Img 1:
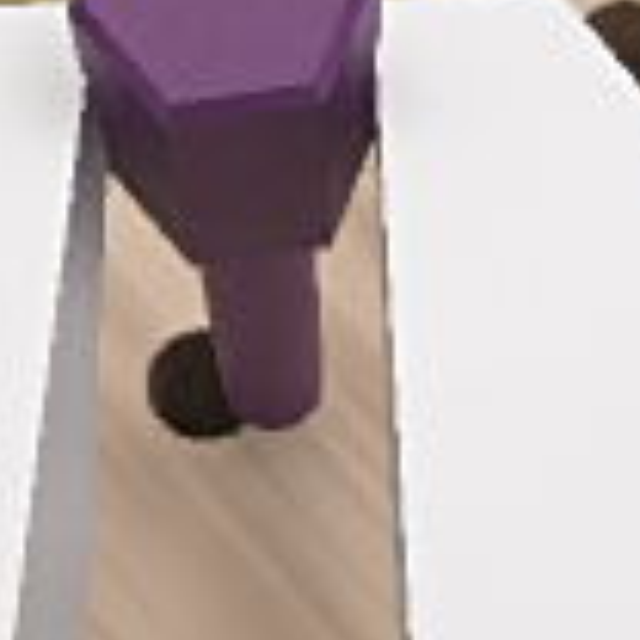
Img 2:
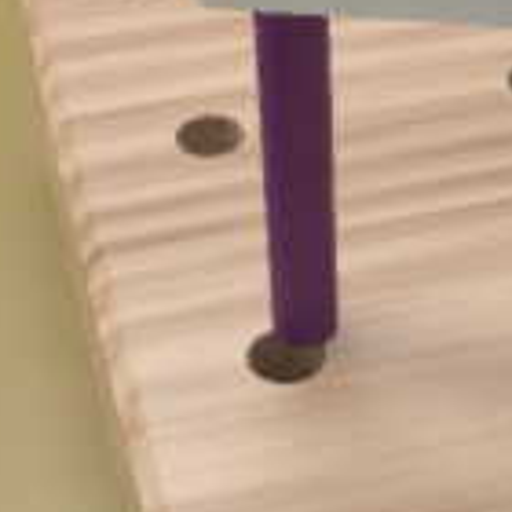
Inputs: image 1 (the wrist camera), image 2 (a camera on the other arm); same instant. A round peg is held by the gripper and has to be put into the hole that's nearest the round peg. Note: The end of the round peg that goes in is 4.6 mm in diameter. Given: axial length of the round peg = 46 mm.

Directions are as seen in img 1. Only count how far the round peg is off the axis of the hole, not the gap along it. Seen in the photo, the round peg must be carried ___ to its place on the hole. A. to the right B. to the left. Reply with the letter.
B
